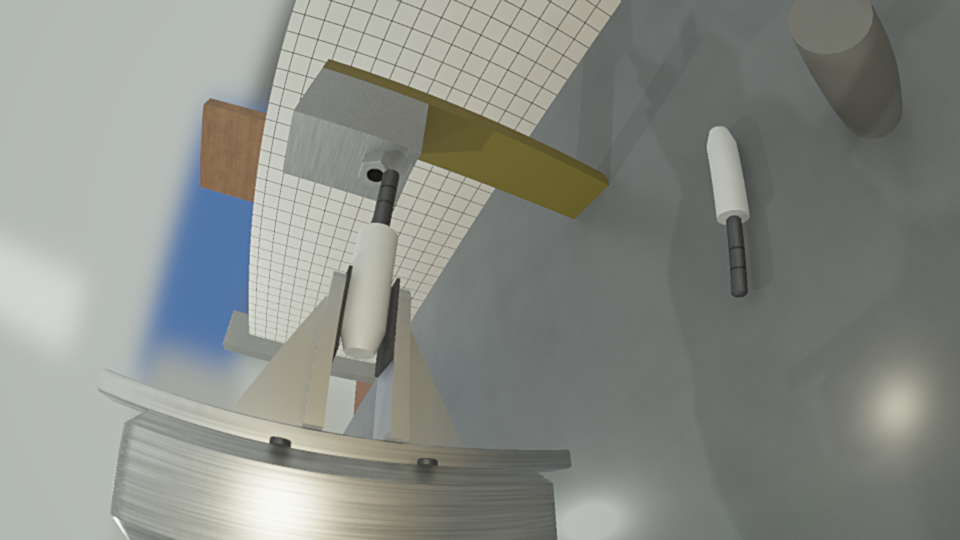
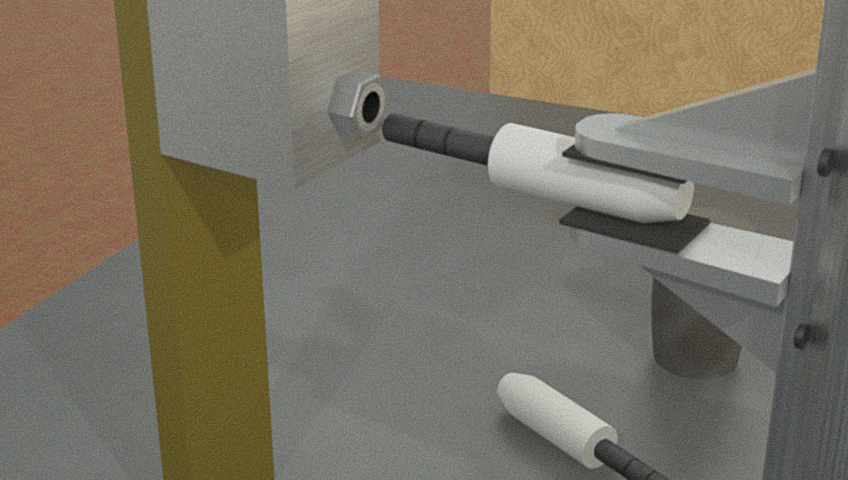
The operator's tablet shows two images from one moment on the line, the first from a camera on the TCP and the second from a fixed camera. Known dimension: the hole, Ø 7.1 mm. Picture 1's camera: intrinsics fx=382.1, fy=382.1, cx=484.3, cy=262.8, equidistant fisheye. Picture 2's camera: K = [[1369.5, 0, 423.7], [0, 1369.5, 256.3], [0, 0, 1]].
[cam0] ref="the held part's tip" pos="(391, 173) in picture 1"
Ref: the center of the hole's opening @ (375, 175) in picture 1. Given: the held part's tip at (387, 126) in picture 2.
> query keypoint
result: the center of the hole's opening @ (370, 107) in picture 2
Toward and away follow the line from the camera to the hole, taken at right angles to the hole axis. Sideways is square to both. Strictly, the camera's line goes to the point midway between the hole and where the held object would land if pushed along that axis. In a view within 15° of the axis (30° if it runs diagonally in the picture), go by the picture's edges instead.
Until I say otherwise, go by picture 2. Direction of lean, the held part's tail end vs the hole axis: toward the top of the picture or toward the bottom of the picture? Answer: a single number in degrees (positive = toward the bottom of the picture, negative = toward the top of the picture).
0.5
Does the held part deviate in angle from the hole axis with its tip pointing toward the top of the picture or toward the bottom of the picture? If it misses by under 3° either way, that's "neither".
neither
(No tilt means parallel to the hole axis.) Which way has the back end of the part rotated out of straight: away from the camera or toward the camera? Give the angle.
Toward the camera, 2.2°
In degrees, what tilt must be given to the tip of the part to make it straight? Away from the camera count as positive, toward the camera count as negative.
-2.2°
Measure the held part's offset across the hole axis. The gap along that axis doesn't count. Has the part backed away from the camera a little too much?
Yes
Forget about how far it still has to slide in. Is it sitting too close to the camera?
No
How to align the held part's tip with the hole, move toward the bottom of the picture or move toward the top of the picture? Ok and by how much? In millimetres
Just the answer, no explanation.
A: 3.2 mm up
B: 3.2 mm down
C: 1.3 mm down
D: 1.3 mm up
A
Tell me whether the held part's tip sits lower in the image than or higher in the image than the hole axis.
Lower
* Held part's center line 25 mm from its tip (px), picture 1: (380, 224)
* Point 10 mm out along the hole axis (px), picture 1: (370, 193)
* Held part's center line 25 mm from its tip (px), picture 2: (484, 149)
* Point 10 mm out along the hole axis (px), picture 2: (410, 115)
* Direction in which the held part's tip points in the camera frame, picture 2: [-0.82, -0.24, 0.51]
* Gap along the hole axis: 1.3 mm
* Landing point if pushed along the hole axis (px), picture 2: (382, 125)
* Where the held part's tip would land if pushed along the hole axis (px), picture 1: (392, 171)
